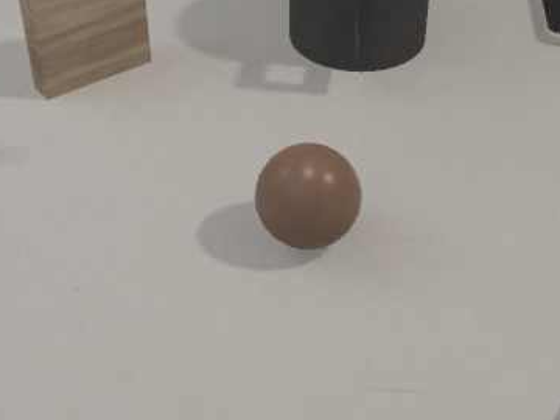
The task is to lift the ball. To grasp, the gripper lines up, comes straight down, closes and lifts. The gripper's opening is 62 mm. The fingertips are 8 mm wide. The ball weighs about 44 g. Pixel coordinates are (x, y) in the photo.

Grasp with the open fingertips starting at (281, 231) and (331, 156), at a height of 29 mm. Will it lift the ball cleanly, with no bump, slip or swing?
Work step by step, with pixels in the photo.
Way in: clear.
The fingers overlap it by 23 mm from their tips.
Width at the pads: 50 mm
Once gripped, the pads press on it about 10° from head-on.
Weight: about 44 g
Center of mass: (308, 196), 0 mm horizontally from the middle of where it's gripped
The pads can hold that.
Answer: Yes.
